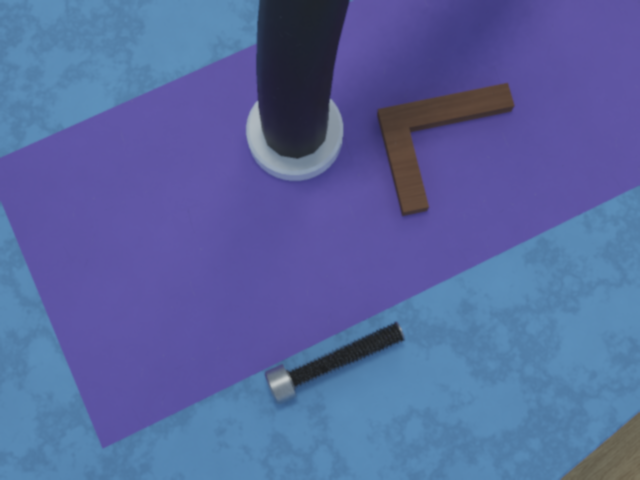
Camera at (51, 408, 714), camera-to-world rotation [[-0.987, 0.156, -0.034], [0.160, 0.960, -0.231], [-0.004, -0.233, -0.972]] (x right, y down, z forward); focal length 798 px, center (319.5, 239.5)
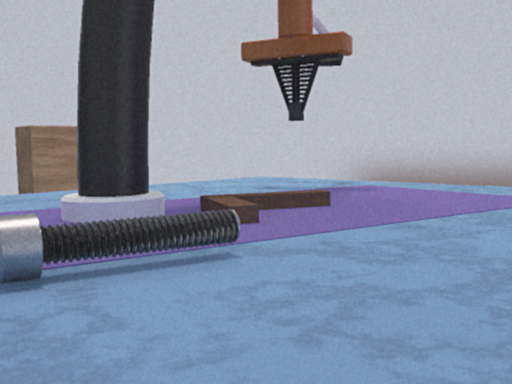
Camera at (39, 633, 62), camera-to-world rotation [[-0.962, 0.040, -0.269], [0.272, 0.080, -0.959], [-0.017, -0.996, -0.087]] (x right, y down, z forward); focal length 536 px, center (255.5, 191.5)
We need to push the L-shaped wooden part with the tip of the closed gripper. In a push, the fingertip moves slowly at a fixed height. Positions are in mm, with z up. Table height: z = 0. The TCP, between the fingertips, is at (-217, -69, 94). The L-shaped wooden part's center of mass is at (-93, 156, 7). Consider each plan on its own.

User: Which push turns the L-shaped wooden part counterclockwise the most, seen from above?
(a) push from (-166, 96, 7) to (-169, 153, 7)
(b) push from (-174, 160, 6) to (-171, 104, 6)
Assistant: (b)
